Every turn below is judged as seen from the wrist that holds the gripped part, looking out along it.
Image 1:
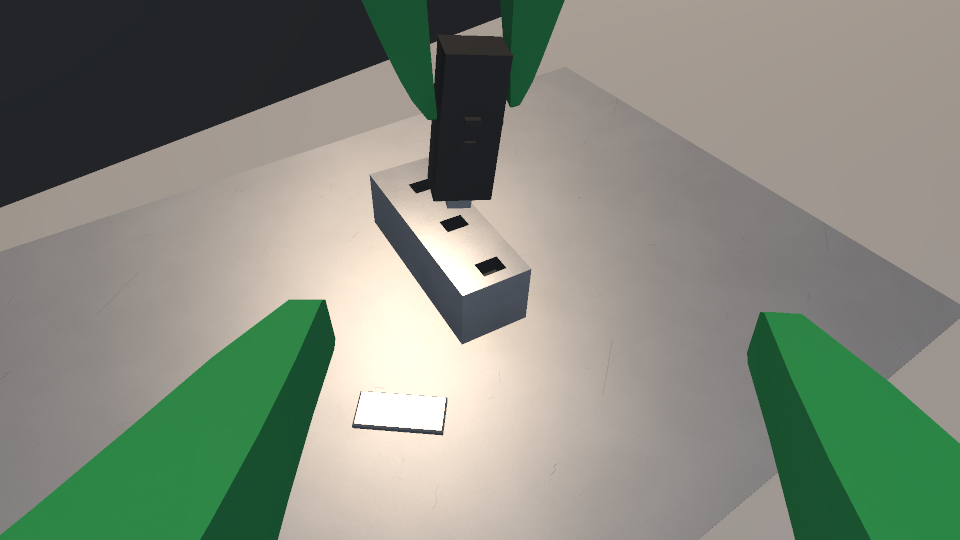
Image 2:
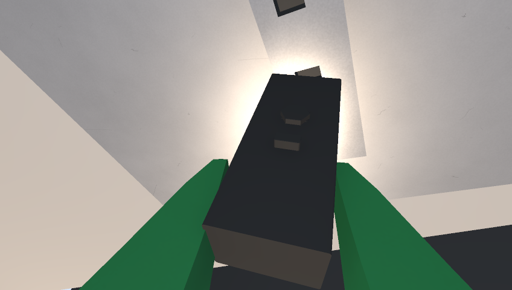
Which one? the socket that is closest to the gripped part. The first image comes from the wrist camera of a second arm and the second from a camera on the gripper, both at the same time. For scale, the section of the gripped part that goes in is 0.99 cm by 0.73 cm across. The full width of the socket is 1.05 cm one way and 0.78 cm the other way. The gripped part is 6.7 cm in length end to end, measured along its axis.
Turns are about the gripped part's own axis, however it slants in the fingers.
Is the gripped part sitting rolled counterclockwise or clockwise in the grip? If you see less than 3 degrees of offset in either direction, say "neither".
neither
